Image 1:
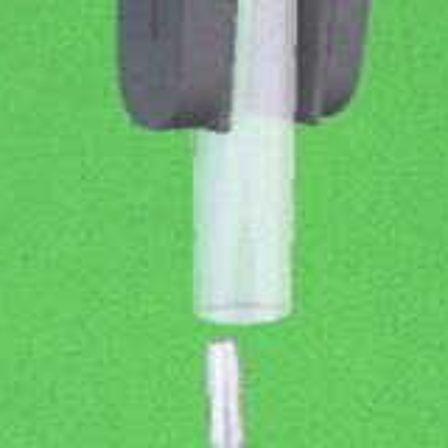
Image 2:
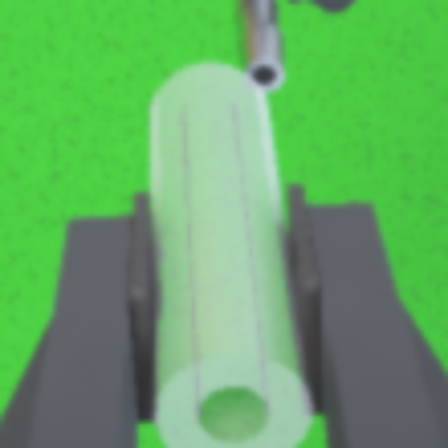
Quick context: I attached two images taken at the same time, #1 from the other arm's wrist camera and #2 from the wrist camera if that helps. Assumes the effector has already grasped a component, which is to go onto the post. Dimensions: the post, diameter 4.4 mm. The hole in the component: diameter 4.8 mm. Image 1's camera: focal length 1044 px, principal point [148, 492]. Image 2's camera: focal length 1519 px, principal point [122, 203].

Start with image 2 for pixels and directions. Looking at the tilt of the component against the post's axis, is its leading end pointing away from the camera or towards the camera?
away

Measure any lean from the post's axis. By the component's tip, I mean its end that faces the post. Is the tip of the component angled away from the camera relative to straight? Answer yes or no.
yes

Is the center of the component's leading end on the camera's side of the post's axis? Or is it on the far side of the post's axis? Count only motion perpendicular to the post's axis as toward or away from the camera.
far side

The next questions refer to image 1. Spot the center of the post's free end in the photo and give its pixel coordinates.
[221, 340]

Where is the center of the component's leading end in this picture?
[242, 313]

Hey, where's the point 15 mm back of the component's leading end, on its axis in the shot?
[242, 169]

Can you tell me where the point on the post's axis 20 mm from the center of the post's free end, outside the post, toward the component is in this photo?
[209, 139]

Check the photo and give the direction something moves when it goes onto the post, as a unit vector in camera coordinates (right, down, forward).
[0.08, 0.93, 0.35]

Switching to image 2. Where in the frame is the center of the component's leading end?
[209, 113]

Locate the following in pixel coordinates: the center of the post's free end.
[264, 75]

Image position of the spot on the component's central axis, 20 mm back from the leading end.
[219, 243]

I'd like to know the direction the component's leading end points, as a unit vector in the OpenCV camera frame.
[0.01, -0.54, 0.84]

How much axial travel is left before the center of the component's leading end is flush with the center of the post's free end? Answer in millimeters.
1.7 mm

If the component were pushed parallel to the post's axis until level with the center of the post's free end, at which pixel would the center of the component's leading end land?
[208, 102]

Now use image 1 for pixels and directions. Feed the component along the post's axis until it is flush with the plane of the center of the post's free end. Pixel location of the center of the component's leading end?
[243, 328]

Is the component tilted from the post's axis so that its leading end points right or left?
left

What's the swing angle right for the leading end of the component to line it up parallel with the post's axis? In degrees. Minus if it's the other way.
3
